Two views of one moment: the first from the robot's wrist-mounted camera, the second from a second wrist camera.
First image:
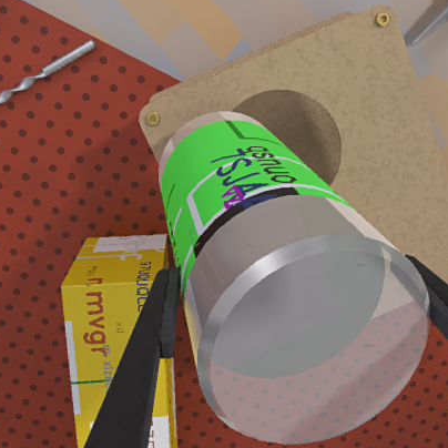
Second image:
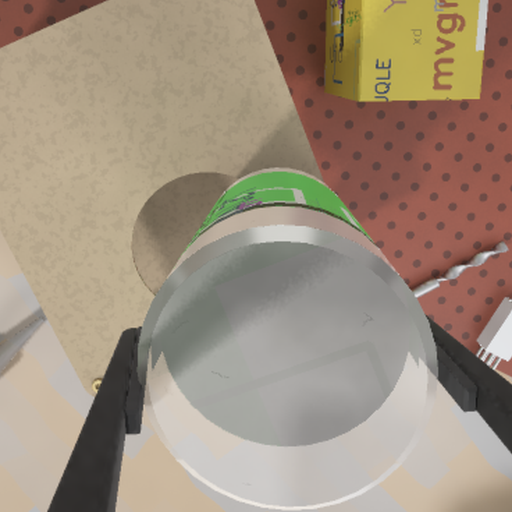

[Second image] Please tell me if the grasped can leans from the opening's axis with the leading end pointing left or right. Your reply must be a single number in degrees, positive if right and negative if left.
6.0
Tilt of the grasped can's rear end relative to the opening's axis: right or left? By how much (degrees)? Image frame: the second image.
Left, 6.0 degrees
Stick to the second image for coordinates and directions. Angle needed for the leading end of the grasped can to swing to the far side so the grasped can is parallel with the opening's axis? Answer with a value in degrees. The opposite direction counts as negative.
-7.2
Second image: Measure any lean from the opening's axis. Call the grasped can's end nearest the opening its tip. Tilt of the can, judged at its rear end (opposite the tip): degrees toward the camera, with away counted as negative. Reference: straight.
7.2°
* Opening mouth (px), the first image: [278, 154]
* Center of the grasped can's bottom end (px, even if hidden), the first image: [220, 170]
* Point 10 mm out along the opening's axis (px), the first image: [283, 160]
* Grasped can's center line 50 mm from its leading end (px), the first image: [255, 233]
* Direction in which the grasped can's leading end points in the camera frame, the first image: [-0.22, -0.30, 0.93]
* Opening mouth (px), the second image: [206, 245]
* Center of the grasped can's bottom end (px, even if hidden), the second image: [278, 238]
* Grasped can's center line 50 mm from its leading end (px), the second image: [280, 285]
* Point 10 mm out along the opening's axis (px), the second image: [207, 256]
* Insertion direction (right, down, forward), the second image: [-0.03, -0.22, 0.97]
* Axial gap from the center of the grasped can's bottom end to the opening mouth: 6 mm
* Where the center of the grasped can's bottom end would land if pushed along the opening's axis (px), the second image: [275, 232]
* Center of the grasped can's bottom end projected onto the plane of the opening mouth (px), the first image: [219, 166]
